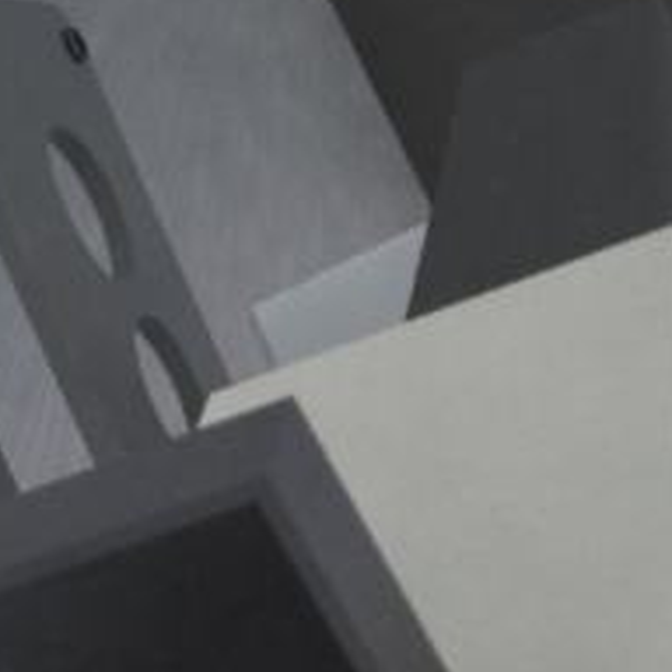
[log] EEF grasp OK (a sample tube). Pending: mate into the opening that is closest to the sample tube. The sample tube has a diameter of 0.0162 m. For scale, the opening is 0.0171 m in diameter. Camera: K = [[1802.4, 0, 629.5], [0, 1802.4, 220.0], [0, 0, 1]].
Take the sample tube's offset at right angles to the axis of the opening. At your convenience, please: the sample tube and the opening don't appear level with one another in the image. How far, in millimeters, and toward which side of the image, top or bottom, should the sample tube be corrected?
Toward the top, 3.3 mm
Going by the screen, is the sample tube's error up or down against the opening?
The error is down on the screen.
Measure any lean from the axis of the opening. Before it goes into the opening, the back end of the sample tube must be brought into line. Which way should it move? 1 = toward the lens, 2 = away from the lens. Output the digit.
1
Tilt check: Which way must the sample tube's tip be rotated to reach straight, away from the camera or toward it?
The tip must be rotated 11° away from the camera.
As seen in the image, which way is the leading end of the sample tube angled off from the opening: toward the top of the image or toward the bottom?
bottom
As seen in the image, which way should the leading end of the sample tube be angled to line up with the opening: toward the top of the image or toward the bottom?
top
